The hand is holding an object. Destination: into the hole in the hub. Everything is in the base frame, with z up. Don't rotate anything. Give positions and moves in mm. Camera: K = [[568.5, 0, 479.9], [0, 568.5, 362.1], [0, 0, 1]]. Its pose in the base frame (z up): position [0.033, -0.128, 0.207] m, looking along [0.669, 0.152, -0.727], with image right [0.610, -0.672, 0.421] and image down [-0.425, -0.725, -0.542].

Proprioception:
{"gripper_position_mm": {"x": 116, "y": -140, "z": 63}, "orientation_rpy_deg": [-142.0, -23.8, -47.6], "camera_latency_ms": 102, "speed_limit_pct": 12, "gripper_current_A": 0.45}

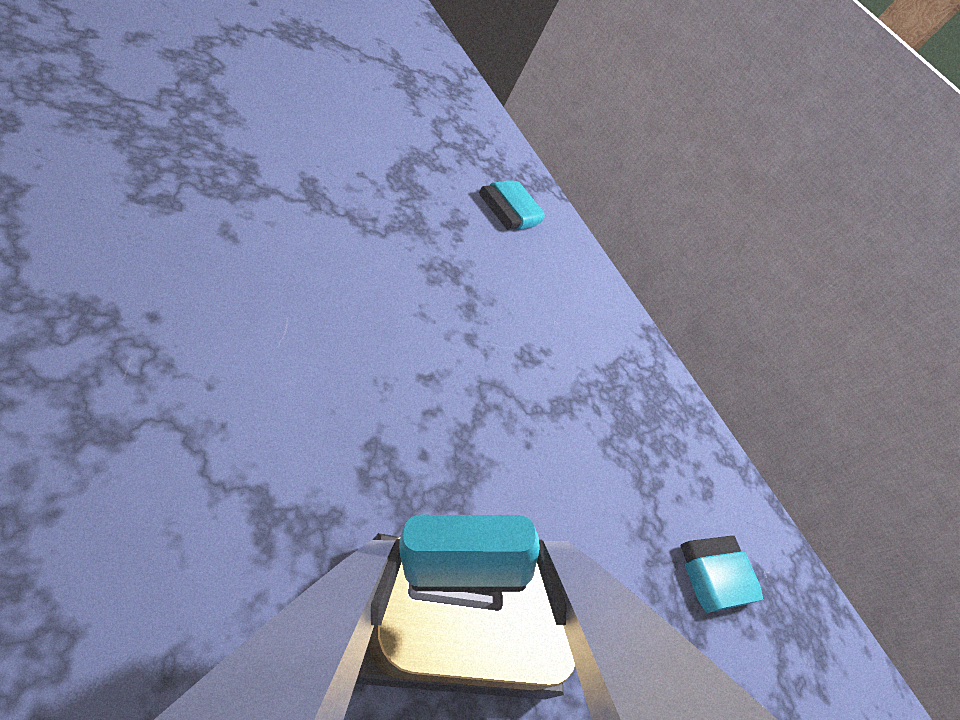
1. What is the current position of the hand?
{"x": 116, "y": -140, "z": 63}
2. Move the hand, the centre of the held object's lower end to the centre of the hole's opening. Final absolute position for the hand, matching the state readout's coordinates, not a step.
{"x": 122, "y": -143, "z": 39}
